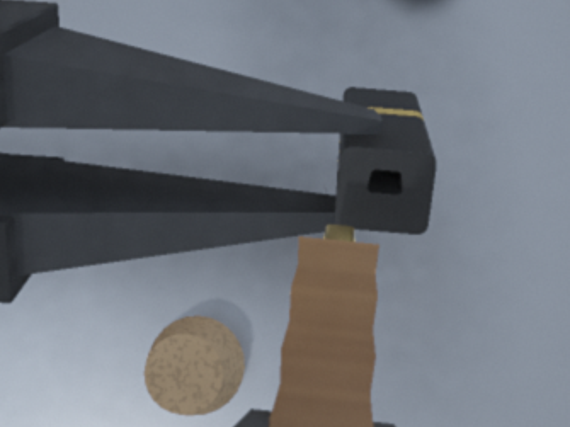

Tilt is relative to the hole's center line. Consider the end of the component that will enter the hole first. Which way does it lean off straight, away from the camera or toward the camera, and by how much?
Toward the camera, 15°
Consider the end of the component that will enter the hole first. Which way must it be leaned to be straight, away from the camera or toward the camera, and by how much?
Away from the camera, 15°
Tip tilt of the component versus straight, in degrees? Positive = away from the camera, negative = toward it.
-15°
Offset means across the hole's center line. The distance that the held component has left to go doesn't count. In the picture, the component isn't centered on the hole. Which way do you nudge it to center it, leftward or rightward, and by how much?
Rightward, 8.7 mm
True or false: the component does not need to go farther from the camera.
True
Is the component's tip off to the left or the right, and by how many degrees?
The right, 3°
